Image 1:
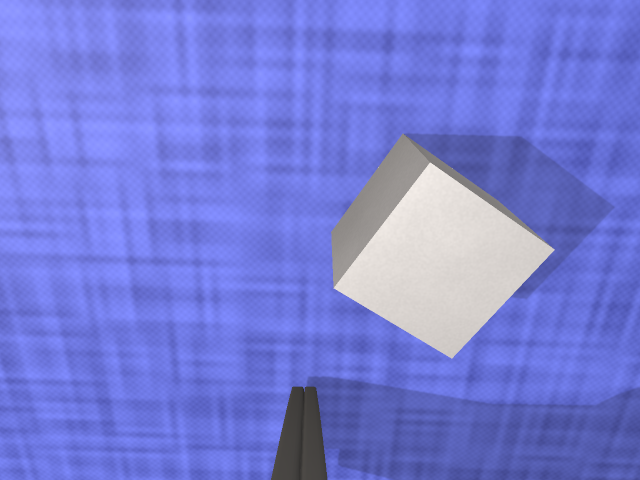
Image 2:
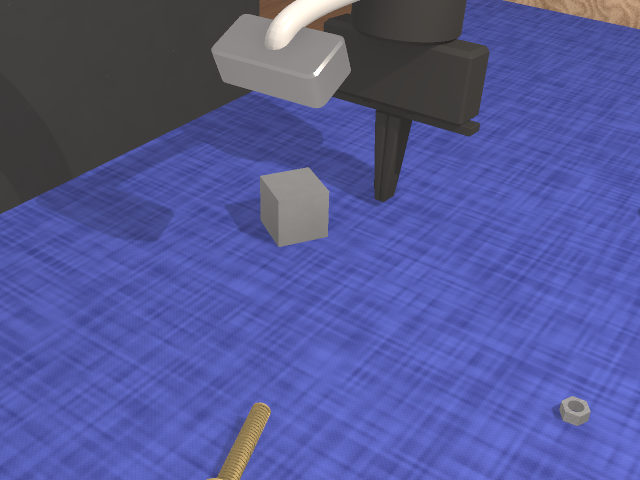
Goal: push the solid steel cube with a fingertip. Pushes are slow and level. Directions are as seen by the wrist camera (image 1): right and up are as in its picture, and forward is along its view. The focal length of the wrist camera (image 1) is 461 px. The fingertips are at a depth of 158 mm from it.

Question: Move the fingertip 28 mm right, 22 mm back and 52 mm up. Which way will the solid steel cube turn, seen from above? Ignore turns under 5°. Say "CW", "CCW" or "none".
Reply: none
